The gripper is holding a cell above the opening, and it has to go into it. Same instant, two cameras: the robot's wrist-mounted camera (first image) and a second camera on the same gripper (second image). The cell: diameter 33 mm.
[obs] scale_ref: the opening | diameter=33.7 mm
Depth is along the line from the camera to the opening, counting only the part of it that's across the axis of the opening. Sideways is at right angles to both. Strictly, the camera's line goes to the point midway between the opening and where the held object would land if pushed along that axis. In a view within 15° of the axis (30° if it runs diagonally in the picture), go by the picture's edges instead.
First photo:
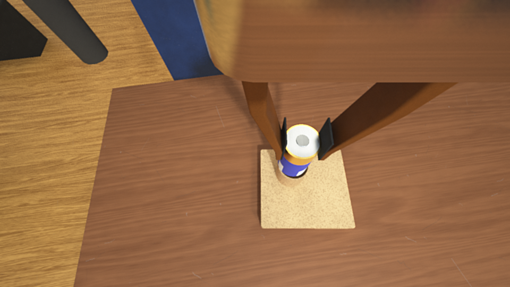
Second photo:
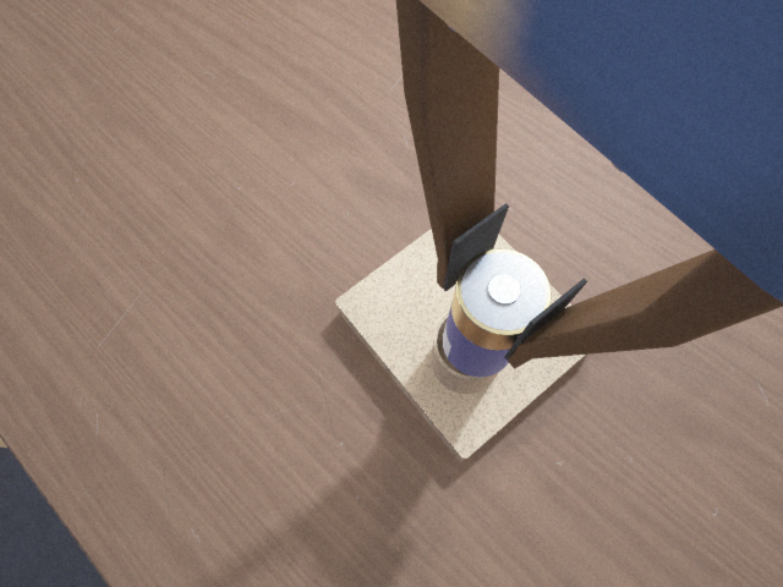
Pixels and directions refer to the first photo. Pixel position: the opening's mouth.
x=293, y=164

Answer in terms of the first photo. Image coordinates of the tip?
x=292, y=162

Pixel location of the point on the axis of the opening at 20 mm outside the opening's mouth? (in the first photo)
x=296, y=158

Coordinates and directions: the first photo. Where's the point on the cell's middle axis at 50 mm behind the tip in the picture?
x=300, y=145

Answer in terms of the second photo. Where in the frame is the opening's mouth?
x=472, y=341

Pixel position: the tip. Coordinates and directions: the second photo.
x=478, y=342

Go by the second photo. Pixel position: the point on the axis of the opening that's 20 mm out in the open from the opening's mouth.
x=476, y=329

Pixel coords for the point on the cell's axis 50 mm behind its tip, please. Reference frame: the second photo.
x=497, y=301

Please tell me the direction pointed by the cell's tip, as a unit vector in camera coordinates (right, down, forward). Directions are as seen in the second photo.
[0.02, 0.39, 0.92]

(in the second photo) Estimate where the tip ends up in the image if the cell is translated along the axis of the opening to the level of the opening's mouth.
x=476, y=346

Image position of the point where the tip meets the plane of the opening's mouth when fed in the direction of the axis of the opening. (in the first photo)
x=291, y=164

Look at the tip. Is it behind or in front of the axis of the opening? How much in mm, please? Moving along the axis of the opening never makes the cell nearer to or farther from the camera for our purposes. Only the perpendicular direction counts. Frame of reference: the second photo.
in front, 1.6 mm

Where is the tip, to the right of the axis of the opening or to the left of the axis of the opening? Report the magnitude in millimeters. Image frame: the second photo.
right, 2.7 mm

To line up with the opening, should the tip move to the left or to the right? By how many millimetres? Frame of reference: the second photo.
left, 2.7 mm

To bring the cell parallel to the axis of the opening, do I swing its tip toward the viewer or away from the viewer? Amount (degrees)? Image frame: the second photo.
away, 2°

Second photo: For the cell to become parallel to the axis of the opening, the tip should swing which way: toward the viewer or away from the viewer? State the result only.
away
